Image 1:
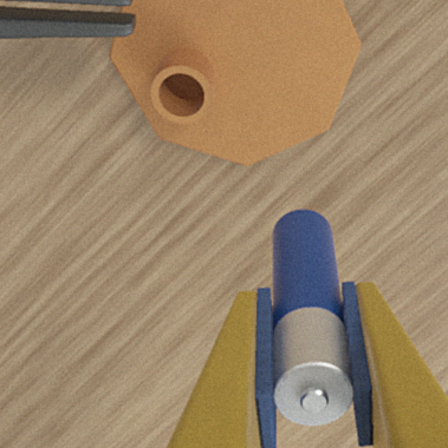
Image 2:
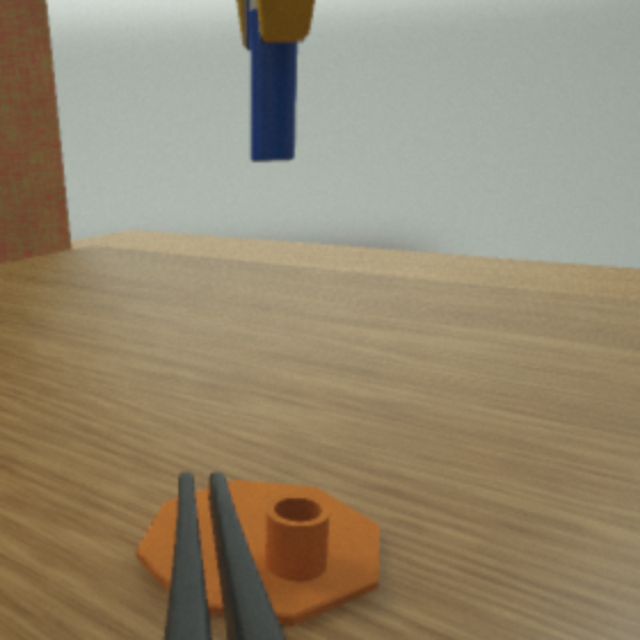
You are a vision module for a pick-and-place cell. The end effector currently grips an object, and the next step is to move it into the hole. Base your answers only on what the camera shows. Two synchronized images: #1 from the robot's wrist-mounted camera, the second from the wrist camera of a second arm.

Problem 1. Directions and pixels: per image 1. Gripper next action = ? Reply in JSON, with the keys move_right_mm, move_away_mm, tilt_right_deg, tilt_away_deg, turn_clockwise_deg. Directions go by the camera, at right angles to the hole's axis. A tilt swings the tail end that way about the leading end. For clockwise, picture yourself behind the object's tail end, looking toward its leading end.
{"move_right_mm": -27.4, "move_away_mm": 5.6, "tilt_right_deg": 0, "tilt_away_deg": 0, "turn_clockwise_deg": 0}
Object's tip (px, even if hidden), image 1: [302, 234]
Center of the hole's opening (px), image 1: [181, 95]
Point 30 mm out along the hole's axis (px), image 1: [169, 139]
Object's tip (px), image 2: [272, 160]
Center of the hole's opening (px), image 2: [297, 509]
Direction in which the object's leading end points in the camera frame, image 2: [0.04, 0.92, 0.39]
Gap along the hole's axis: 0.0788 m
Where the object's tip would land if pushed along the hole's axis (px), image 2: [268, 459]
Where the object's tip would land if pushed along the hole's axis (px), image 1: [291, 88]
